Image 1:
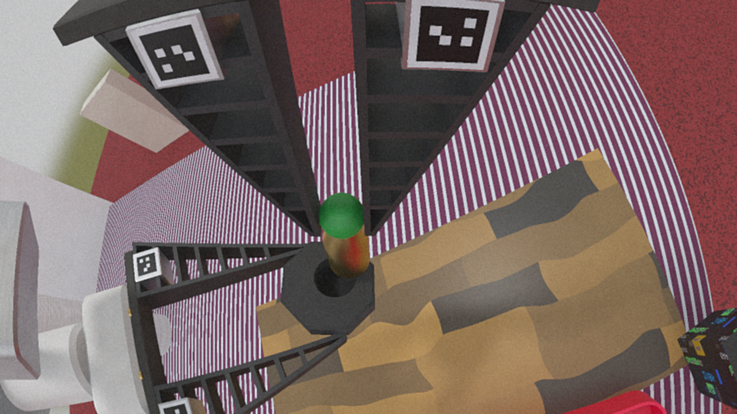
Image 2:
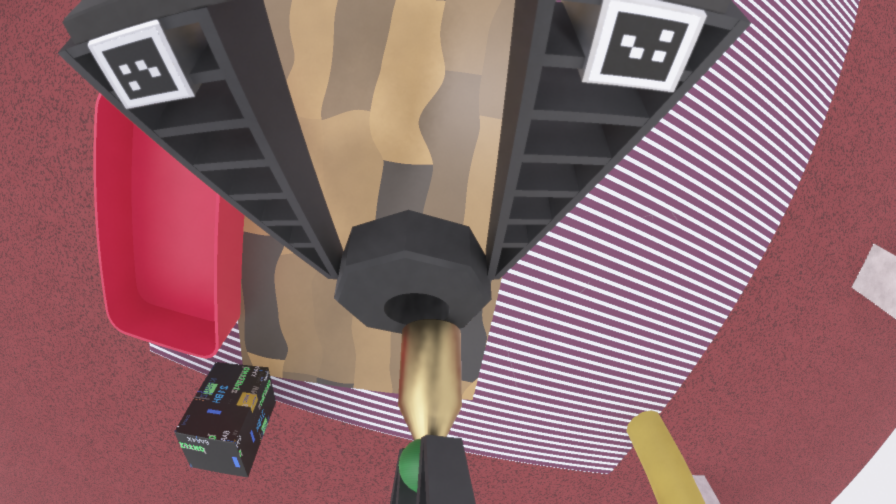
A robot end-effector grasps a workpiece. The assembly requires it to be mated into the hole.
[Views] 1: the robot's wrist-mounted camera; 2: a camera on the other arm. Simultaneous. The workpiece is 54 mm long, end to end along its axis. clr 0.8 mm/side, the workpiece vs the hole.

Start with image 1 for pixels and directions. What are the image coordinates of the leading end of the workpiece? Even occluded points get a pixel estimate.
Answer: (349, 260)
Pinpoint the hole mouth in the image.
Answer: (335, 276)
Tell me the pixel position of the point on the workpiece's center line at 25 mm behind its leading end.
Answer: (345, 238)
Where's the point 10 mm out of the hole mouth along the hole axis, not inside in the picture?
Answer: (333, 269)
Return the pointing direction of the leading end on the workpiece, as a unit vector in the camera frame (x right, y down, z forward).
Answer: [0.02, 0.51, 0.86]
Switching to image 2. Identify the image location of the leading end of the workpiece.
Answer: (431, 332)
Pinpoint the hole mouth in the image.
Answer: (416, 310)
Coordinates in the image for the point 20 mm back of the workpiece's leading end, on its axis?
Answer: (430, 387)
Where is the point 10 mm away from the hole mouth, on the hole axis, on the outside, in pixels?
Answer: (415, 338)
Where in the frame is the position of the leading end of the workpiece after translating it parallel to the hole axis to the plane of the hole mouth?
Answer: (431, 324)
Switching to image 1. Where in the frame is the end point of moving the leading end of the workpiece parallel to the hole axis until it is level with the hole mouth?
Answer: (349, 262)
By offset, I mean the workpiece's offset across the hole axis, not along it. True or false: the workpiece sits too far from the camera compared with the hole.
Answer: True
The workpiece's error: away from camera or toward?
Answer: Away from the camera.
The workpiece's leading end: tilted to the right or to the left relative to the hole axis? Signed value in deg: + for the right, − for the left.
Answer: 0
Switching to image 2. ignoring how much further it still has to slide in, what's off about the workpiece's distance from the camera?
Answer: it's too far
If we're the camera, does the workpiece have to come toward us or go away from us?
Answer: toward us
